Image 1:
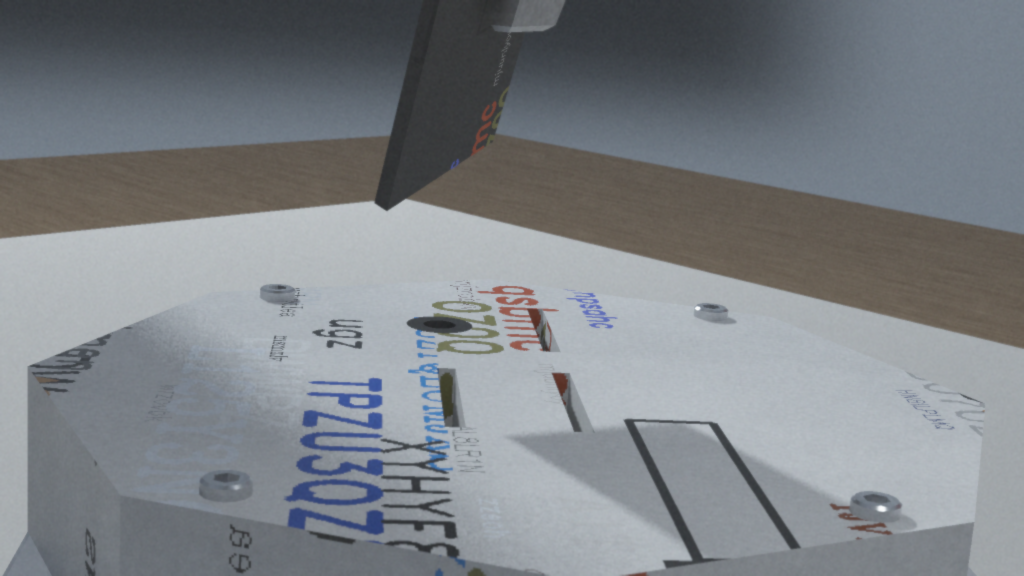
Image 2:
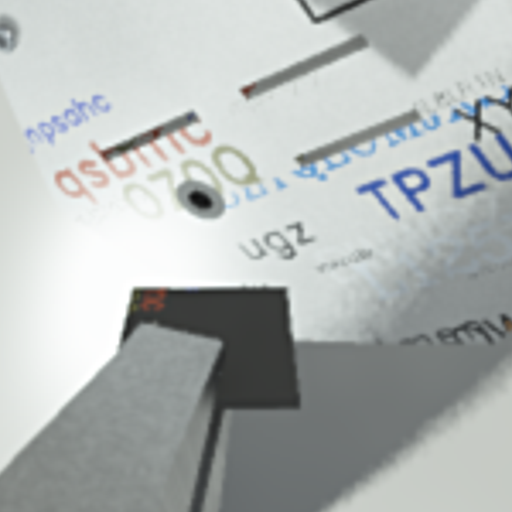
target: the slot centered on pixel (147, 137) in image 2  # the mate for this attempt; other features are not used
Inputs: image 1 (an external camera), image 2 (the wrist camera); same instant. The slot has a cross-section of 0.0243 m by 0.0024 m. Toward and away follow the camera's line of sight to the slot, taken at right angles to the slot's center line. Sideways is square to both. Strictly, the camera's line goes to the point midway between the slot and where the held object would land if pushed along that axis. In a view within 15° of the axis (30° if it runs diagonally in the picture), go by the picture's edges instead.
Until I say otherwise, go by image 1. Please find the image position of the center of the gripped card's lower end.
(435, 172)
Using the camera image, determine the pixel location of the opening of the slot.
(542, 329)
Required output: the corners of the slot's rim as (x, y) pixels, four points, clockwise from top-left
(526, 308), (542, 309), (560, 352), (543, 351)
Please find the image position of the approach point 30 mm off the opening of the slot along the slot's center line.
(557, 119)
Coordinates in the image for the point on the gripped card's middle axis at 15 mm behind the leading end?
(460, 78)
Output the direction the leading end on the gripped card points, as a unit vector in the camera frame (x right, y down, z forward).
[-0.24, 0.74, 0.63]
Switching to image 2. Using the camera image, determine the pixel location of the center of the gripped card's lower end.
(210, 292)
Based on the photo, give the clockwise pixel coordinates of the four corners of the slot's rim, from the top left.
(97, 152), (192, 109), (201, 120), (106, 162)
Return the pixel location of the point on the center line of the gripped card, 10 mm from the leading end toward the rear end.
(207, 322)
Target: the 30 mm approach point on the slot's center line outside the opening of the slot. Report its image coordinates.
(73, 261)
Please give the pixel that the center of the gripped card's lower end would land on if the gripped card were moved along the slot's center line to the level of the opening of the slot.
(253, 192)
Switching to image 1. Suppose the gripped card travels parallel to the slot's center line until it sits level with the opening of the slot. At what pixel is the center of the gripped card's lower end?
(426, 344)
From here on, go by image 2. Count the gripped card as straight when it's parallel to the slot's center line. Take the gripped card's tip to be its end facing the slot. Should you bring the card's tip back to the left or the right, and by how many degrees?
The right, 5°
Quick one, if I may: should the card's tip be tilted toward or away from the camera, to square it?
Toward
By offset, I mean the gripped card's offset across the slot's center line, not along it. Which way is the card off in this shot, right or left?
It's off to the right.
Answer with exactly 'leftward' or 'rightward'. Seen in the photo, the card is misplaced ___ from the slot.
rightward
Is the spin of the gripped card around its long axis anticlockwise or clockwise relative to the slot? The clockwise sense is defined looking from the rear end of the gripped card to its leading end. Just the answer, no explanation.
Clockwise
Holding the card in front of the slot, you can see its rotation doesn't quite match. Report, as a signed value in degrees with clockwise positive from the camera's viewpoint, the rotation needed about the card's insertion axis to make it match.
-35 degrees
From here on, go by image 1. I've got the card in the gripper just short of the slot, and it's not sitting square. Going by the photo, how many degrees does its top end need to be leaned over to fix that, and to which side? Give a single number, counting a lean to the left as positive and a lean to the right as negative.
11°
